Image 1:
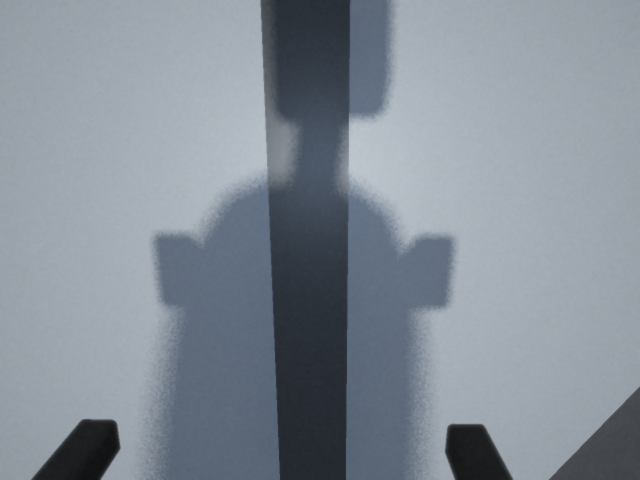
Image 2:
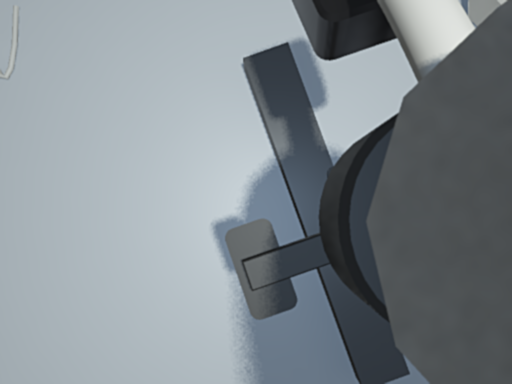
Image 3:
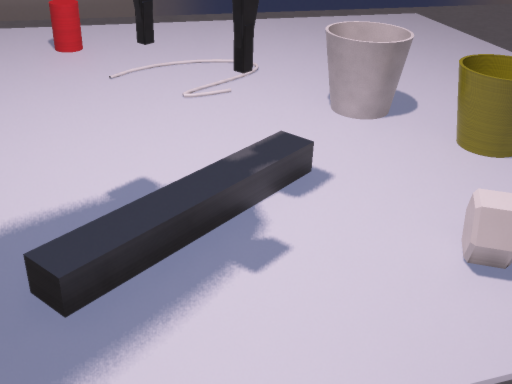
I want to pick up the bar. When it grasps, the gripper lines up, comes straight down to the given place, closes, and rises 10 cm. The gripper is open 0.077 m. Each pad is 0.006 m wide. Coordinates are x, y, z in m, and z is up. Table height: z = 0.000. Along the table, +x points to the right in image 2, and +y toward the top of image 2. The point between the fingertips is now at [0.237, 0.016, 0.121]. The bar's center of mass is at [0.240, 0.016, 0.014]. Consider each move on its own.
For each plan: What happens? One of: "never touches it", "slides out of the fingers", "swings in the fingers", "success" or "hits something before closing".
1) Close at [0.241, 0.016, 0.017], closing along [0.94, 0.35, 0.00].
success
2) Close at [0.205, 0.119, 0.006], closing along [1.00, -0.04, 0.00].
swings in the fingers
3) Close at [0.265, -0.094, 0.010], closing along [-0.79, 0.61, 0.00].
slides out of the fingers
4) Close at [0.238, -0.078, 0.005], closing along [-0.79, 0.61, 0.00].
hits something before closing
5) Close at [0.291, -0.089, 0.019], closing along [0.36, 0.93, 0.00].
slides out of the fingers
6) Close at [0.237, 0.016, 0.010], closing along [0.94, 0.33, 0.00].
success
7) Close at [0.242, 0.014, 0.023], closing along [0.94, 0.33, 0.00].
success
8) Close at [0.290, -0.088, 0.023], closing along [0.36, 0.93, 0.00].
slides out of the fingers
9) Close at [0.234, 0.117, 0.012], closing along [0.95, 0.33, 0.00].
hits something before closing
